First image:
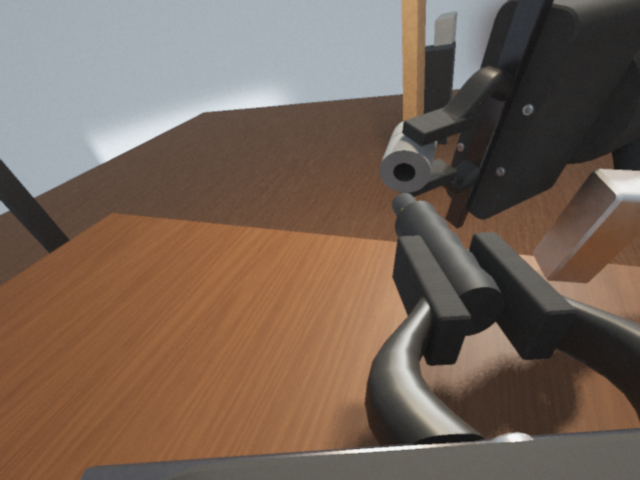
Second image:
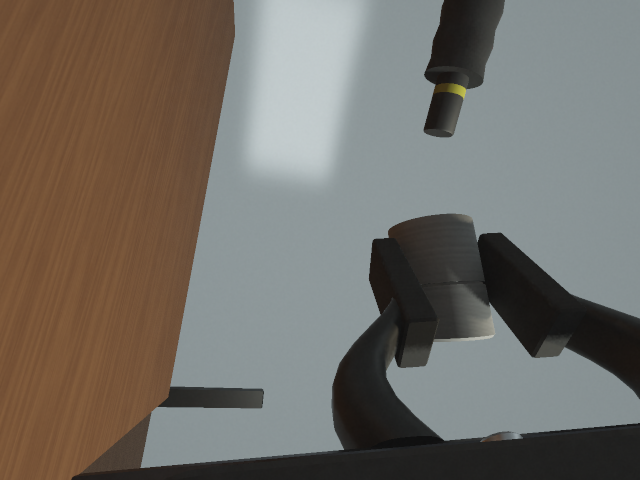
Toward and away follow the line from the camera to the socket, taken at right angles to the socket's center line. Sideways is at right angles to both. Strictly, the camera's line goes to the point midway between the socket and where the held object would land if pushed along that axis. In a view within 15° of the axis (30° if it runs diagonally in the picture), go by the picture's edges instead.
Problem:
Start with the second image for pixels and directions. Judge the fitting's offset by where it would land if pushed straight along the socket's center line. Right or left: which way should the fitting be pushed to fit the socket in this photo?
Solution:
It should be pushed to the left.
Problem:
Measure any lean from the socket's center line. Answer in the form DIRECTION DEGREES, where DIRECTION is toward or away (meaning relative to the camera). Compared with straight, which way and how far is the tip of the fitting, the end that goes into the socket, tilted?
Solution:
away 15
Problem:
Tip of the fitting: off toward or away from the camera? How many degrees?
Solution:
Away, 15°
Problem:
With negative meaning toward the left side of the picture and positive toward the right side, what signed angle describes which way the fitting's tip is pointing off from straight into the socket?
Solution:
-24°
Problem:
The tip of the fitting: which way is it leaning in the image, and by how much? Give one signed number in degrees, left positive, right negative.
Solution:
24°
